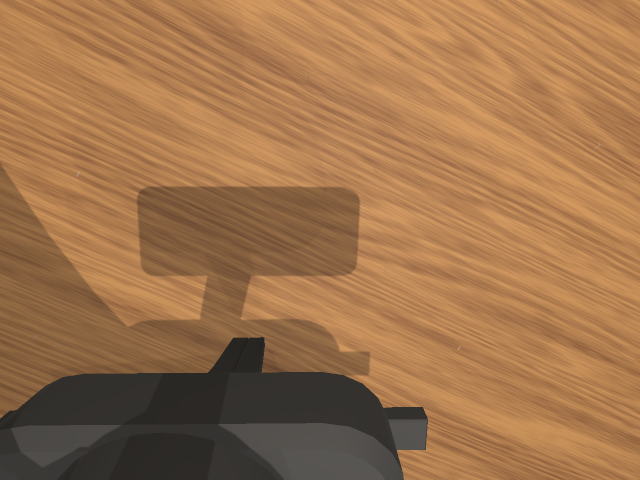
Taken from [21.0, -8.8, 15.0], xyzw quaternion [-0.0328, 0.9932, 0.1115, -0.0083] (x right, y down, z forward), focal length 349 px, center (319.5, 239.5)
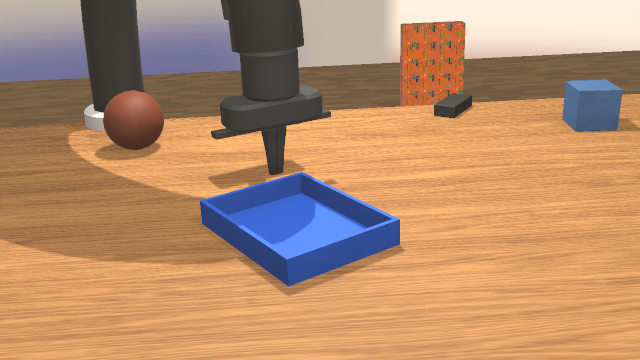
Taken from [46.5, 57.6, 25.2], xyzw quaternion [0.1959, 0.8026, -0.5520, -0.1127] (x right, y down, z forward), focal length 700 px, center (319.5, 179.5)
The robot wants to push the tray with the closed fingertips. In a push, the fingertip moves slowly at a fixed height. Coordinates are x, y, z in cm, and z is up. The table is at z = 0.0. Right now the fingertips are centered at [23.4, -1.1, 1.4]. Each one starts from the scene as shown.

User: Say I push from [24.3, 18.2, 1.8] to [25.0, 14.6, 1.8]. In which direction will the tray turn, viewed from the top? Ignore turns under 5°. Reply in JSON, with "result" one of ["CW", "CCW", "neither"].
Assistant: {"result": "neither"}

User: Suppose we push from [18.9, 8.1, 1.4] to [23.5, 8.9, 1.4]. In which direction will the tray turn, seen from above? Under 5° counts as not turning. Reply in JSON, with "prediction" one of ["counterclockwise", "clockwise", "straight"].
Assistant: {"prediction": "straight"}

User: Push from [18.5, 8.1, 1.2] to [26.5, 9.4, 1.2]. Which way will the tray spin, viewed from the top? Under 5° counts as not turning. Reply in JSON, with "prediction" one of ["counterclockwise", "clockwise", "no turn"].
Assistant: {"prediction": "no turn"}
